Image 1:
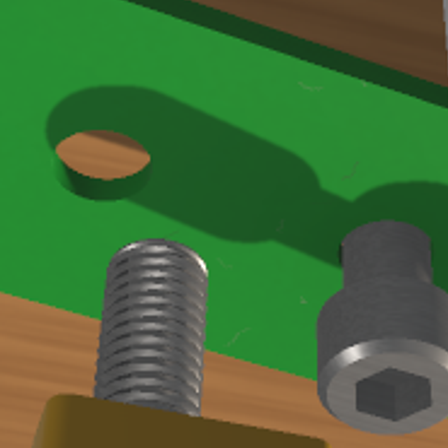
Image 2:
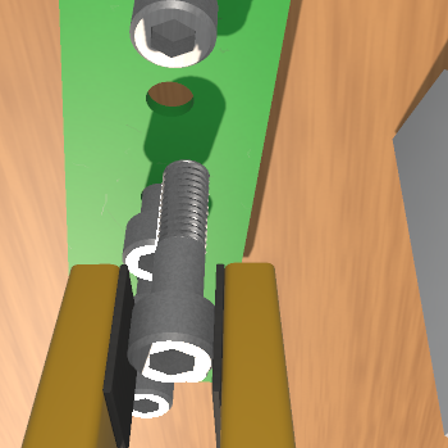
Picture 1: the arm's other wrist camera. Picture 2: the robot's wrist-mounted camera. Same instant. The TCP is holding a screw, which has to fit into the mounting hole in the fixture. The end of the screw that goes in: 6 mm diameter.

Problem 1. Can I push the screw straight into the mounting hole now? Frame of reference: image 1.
Not yet. Move the screw 4.0 mm to the left and 1.9 mm away from the viewer. Then slide it straight in.
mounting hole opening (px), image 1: (101, 166)
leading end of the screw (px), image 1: (157, 269)
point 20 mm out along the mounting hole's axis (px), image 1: (71, 425)
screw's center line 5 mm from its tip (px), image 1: (152, 336)
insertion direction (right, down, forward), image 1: [-0.01, -0.66, 0.76]
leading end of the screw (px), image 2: (186, 174)
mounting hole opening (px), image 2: (170, 99)
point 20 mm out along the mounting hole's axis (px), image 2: (157, 219)
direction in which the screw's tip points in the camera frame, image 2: [-0.01, -0.66, 0.76]
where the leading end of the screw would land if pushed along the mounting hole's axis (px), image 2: (190, 119)
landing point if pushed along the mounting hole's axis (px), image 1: (167, 151)
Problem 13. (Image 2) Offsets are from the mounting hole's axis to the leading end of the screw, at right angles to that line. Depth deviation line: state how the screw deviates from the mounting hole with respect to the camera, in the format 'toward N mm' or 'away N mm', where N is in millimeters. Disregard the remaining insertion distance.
away 3.2 mm
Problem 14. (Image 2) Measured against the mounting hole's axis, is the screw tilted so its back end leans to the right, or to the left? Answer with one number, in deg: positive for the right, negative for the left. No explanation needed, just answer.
0.0
